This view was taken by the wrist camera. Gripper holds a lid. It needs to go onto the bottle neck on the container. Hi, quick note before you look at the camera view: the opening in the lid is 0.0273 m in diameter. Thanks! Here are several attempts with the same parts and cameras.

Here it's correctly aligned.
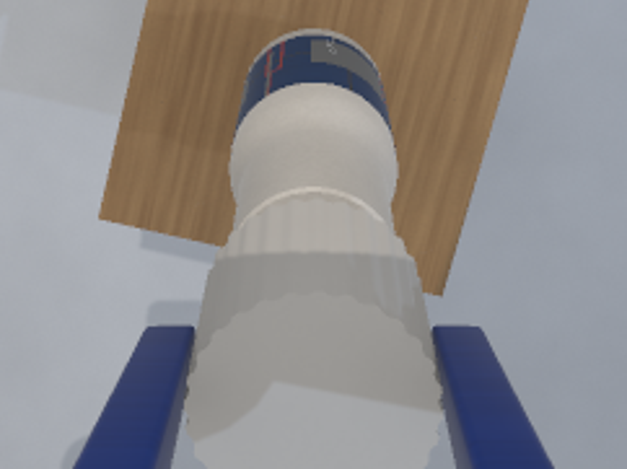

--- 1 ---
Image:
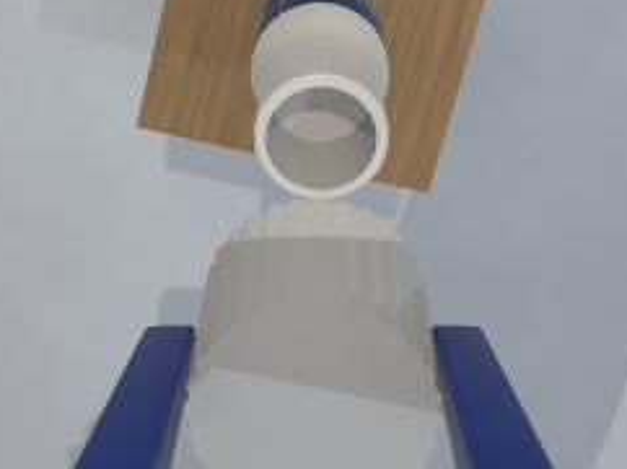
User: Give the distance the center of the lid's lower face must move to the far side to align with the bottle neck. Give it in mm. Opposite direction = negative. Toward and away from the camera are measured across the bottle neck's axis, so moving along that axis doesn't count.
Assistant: -1.8

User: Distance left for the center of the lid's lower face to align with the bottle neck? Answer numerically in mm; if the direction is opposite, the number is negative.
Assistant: -1.3

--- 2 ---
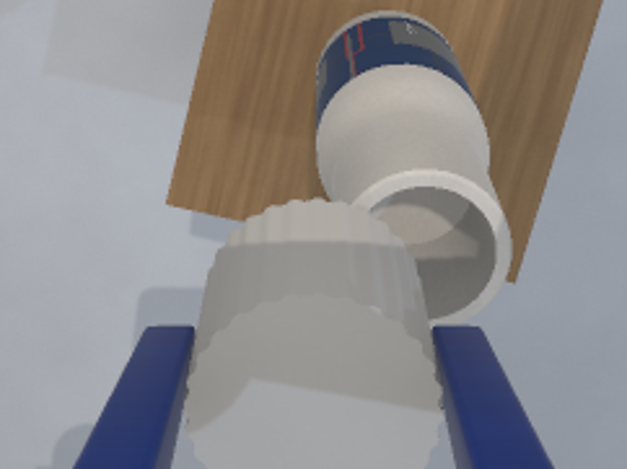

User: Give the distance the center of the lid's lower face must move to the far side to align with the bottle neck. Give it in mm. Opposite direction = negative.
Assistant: -3.0

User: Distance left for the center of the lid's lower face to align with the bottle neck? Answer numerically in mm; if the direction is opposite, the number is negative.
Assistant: -16.8

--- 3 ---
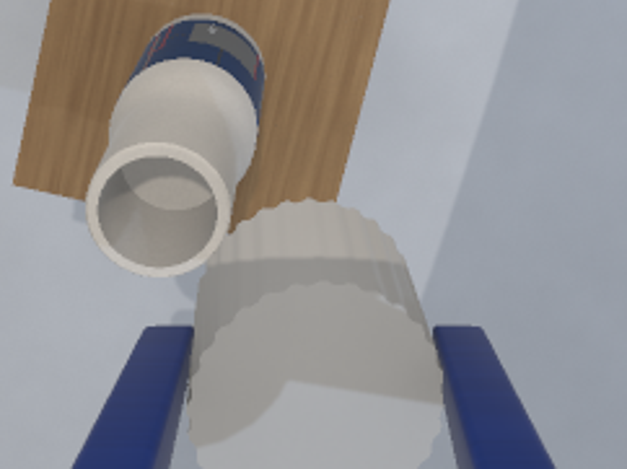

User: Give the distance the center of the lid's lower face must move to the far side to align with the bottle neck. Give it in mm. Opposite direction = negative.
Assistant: +8.2

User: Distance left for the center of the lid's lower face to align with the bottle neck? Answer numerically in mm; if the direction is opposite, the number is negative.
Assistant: +25.9

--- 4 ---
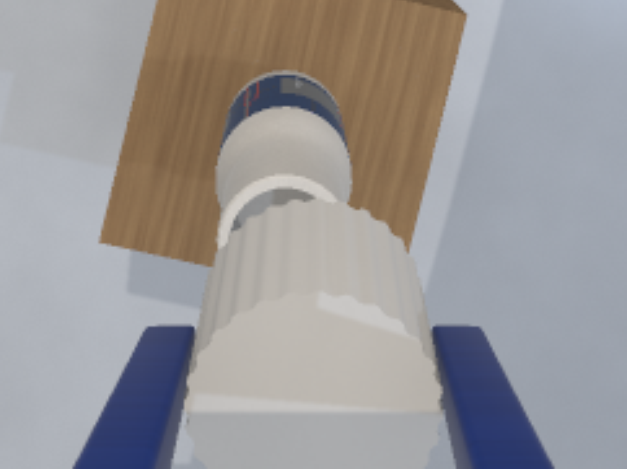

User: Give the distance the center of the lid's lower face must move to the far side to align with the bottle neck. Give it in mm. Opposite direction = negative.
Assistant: +13.0

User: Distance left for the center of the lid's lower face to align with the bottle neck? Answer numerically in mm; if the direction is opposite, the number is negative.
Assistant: +4.7

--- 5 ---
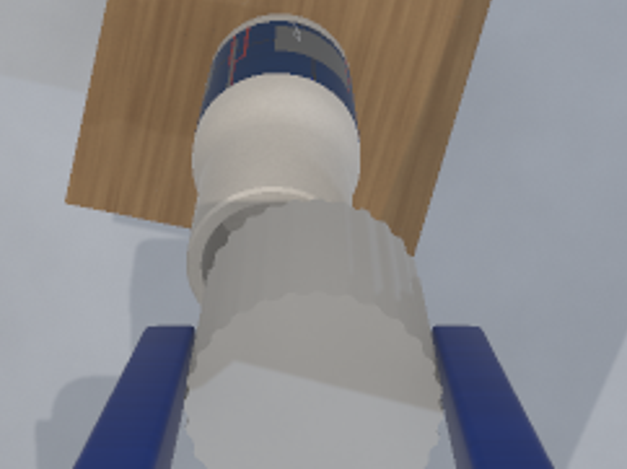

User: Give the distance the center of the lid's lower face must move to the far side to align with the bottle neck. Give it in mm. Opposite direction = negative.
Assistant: -0.4

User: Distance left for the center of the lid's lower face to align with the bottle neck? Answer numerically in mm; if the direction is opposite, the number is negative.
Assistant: +6.2

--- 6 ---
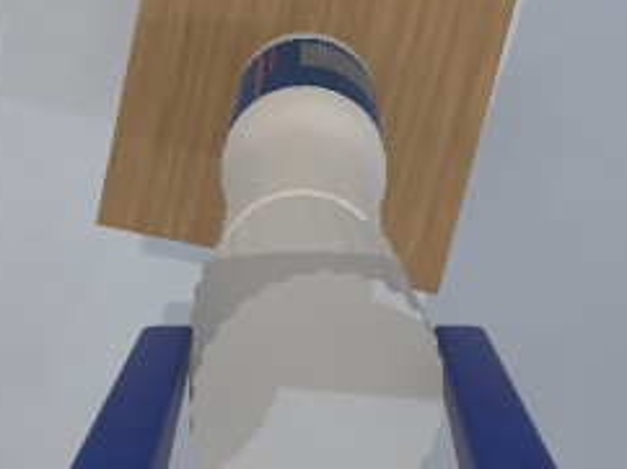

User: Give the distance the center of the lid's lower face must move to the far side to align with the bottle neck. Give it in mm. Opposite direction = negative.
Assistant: +0.3

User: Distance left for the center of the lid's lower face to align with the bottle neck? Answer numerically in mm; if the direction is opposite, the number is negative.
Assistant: 0.0

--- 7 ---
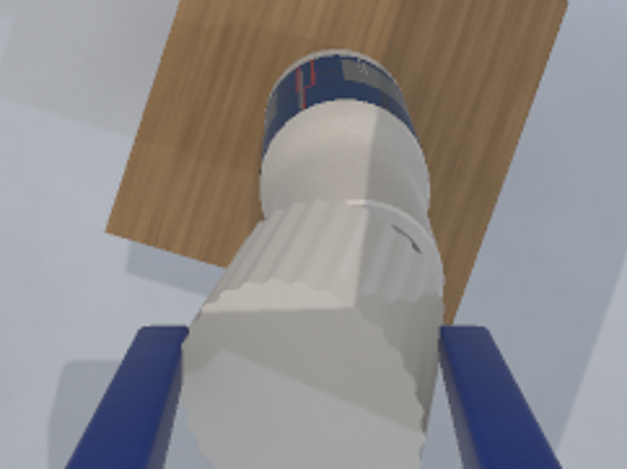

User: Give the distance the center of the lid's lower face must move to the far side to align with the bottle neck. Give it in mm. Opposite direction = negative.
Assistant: +0.8

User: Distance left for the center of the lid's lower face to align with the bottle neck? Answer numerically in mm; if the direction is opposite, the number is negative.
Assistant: -3.5
